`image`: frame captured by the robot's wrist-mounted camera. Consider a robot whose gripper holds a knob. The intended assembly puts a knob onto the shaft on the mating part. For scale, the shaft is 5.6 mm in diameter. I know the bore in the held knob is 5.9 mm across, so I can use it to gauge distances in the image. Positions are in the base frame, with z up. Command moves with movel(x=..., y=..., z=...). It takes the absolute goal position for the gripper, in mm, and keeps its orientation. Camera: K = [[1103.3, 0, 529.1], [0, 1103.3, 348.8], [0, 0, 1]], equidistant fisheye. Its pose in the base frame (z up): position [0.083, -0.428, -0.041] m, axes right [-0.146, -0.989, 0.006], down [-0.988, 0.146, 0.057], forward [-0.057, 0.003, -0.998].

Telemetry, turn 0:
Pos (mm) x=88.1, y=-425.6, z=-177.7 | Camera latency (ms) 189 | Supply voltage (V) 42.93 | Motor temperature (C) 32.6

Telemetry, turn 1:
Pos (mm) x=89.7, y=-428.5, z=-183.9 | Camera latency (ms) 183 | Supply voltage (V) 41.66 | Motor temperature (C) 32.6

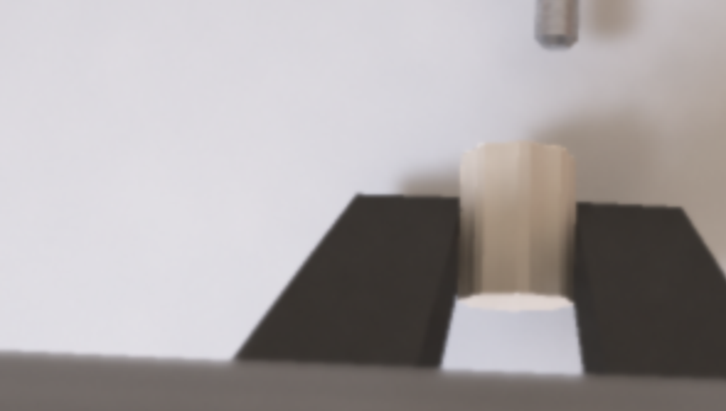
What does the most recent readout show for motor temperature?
32.6 C
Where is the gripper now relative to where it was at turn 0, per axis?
x=1.6, y=-2.9, z=-6.2
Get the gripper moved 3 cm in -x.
movel(x=59.7, y=-428.5, z=-183.9)
